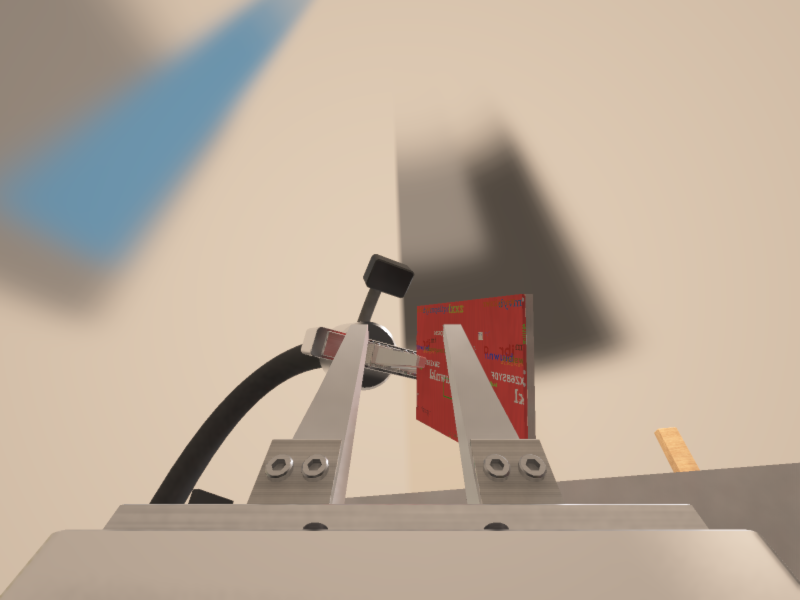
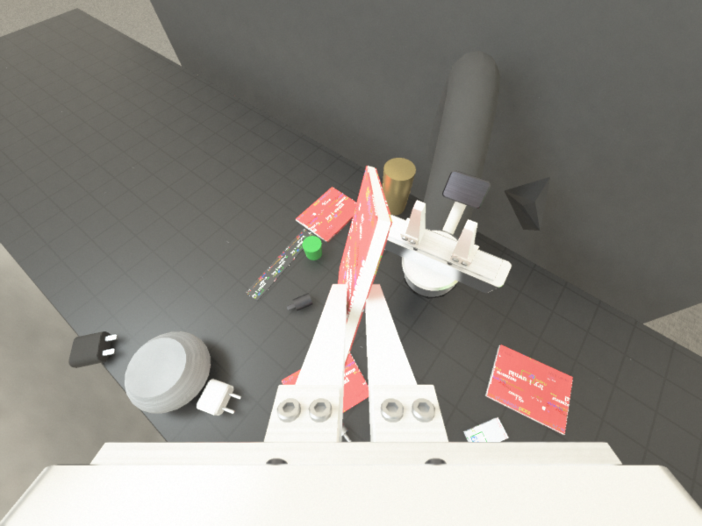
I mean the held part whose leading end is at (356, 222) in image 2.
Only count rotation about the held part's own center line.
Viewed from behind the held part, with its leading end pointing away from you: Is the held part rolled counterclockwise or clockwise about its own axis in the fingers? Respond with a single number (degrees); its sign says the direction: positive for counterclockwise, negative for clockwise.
-14
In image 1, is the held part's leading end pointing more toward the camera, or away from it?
toward
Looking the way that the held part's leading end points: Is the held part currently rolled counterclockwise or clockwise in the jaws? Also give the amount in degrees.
14° clockwise
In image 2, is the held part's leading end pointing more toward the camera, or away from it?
away
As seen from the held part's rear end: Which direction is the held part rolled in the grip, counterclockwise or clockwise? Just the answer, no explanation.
clockwise
